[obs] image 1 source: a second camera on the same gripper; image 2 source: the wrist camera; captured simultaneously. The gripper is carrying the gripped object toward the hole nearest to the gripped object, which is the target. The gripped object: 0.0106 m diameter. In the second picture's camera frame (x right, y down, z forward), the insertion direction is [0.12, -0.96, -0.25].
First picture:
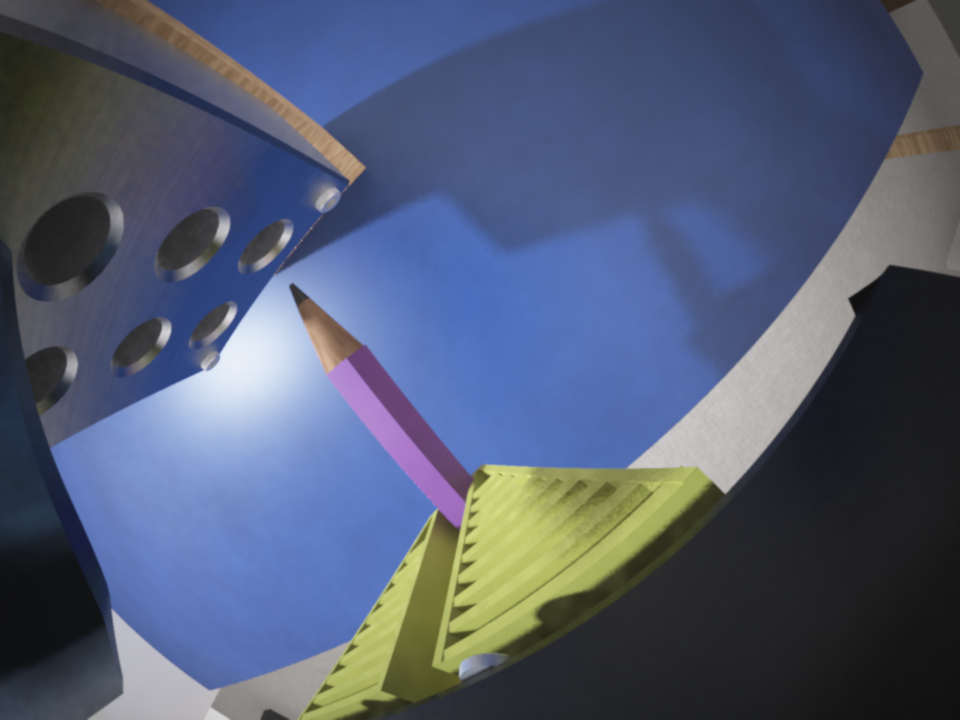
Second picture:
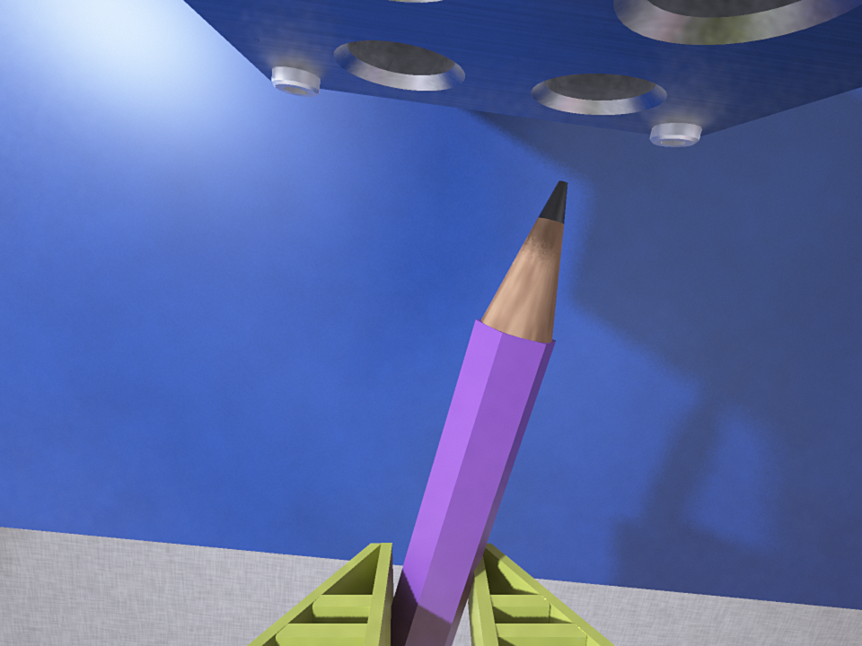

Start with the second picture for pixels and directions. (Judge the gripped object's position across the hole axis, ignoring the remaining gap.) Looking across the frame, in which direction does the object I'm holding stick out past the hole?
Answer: To the left.

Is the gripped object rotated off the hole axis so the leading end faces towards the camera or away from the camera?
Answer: away

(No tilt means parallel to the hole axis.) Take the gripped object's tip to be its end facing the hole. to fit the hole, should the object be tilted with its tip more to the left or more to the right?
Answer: left
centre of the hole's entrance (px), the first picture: (266,247)
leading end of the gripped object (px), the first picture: (291,284)
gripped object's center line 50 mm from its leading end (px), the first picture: (447,485)
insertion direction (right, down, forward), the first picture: [-0.70, -0.70, -0.15]
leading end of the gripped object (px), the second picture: (563,182)
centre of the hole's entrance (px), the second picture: (595,97)
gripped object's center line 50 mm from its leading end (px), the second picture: (448,541)
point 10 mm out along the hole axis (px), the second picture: (576,191)
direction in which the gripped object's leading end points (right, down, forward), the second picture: [0.26, -0.94, -0.21]
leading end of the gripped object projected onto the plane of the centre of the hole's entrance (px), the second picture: (579,96)
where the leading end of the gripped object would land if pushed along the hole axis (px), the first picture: (262,253)
